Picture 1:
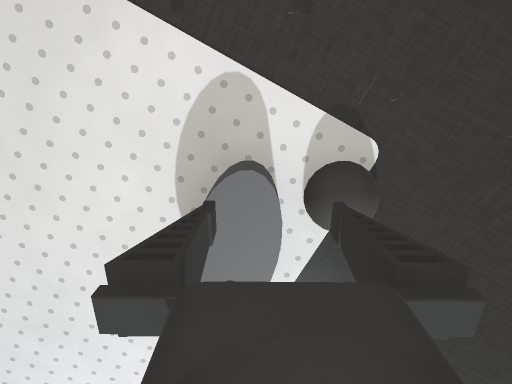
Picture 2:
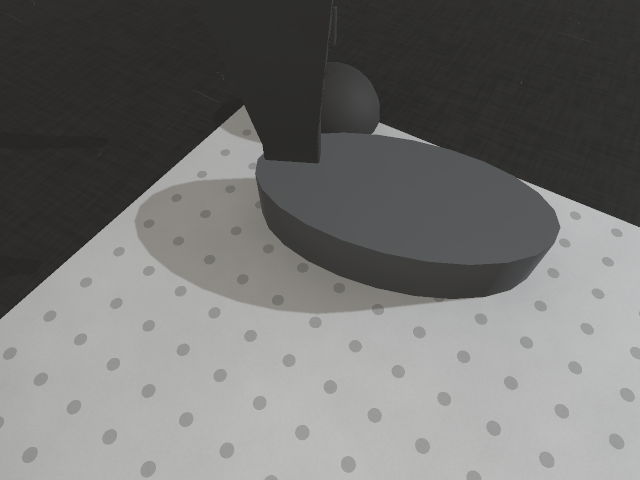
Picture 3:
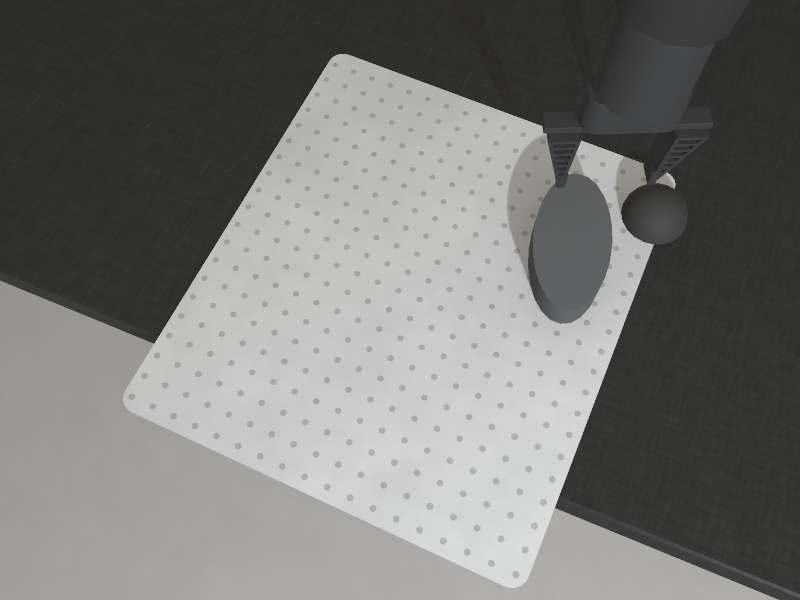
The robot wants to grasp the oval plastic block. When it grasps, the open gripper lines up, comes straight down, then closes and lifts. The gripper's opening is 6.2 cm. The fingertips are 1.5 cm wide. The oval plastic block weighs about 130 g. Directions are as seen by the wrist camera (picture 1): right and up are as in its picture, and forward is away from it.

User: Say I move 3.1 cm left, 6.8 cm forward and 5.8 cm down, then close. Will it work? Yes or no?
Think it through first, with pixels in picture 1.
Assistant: Open fingertips: (188, 283) and (268, 284)
Their height above the table: 0.7 cm
Way in: clear.
The fingers overlap it by 1.9 cm from their tips.
Width at the pads: 5.1 cm
Once gripped, the pads press on it about 15° from head-on.
Weight: about 130 g
Center of mass: (235, 244), 3.9 cm horizontally from the middle of where it's gripped
The pads can hold that.
Answer: Yes
